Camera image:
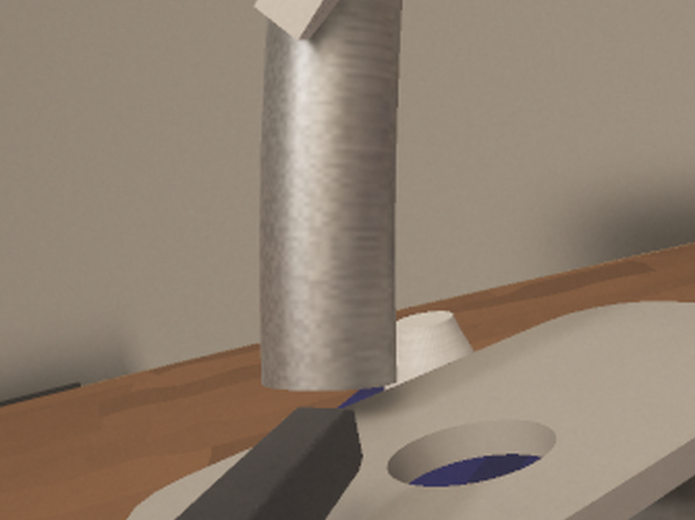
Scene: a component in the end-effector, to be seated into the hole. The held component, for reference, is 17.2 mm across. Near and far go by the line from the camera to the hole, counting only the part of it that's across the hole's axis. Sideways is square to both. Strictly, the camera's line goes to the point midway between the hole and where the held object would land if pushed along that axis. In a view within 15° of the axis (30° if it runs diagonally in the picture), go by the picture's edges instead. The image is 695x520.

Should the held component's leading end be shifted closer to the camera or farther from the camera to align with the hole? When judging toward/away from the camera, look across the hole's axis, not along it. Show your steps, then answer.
Lower end at [329, 382], hole at [471, 451]
Gap along the axis ≈ 4.8 mm
Pushed straight in, it lands at [337, 418]
Its miss has a component of 59.0 px farther from the camera
Scale that way ≈ 2.69 px/mm
Offset = 59.0 / 2.69 = 21.9 mm
Final answer: closer
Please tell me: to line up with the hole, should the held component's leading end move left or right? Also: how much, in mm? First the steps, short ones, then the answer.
Lower end at [329, 382], hole at [471, 451]
Gap along the axis ≈ 4.8 mm
Pushed straight in, it lands at [337, 418]
Its miss has a component of 123.2 px left
Scale that way ≈ 8.42 px/mm
Offset = 123.2 / 8.42 = 14.6 mm
Final answer: right, 14.6 mm
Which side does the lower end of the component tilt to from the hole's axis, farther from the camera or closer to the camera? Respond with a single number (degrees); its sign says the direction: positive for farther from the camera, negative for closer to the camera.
-9
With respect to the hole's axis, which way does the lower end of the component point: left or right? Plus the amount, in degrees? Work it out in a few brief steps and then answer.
Lower end at [329, 382]
30 mm back along its center line: [328, 139]
If it were straight, that would be at [284, 141]
The difference has a component of 42.7 px right
At about 8.05 px/mm, that's 42.7 / 8.05 = 5.3 mm
Its top leans asin(5.3 / 30) = 10° that way, so its lower end points left
Final answer: left, 10 degrees
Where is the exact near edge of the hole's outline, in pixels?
[483, 481]
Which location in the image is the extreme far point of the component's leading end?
[329, 374]
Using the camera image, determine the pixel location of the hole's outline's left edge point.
[387, 469]
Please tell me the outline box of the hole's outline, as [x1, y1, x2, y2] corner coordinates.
[387, 419, 556, 486]
